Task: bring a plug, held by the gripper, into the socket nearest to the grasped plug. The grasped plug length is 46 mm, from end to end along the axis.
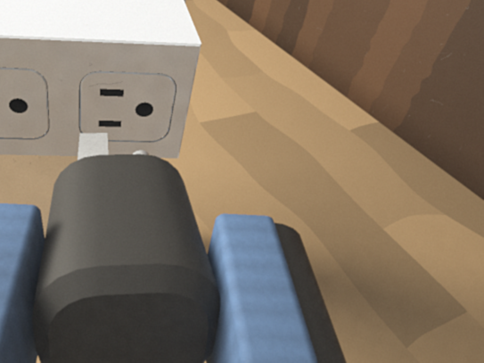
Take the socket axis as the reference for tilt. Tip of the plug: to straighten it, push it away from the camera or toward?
Toward
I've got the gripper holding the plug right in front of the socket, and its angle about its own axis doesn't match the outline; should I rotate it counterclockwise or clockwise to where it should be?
Rotate it 2.6° clockwise.
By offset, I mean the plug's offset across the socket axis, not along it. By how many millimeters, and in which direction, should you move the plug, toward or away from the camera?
13 mm away from the camera
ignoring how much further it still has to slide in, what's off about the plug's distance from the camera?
it's too close
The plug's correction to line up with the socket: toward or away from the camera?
Away
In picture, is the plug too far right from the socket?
No
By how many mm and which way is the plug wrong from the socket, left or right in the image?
4 mm left
